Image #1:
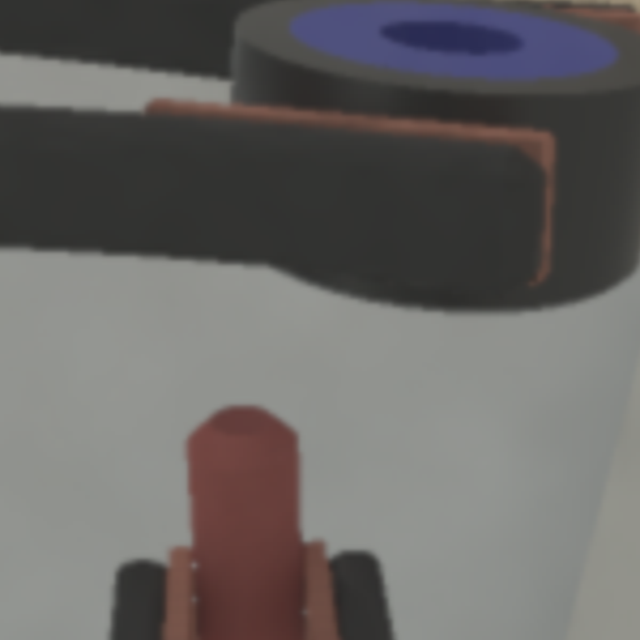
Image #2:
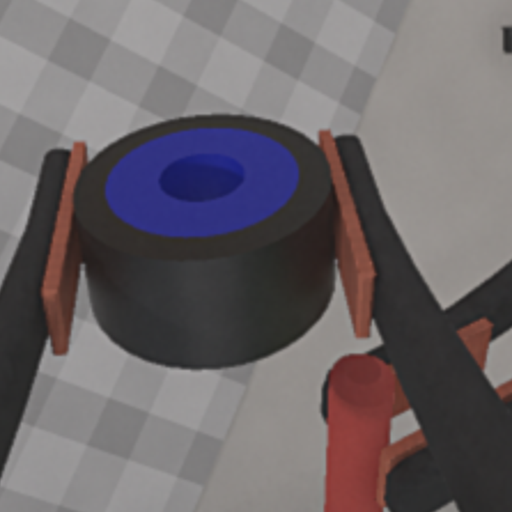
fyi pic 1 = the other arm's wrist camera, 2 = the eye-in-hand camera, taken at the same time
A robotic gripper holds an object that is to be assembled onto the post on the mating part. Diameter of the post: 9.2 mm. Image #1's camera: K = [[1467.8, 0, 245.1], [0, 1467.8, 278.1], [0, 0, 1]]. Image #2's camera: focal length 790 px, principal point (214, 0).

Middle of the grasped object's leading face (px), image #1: (430, 234)
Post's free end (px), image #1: (241, 419)
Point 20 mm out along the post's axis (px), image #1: (231, 184)
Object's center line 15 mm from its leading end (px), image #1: (448, 66)
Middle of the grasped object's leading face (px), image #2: (212, 278)
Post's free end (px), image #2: (362, 369)
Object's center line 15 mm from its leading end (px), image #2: (203, 191)
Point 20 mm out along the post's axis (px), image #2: (369, 260)
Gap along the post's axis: 9.4 mm
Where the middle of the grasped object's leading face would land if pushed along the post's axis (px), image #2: (214, 325)
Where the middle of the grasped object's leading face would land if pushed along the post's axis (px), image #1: (428, 332)
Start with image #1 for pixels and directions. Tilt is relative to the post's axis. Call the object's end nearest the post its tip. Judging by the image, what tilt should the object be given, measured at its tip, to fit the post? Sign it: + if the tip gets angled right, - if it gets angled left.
5°
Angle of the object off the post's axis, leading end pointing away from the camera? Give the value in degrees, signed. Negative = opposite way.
-1
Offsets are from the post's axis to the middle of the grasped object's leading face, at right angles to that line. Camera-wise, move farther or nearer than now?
Nearer
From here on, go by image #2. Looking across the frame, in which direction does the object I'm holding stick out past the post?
To the left.
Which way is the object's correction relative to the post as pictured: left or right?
Right
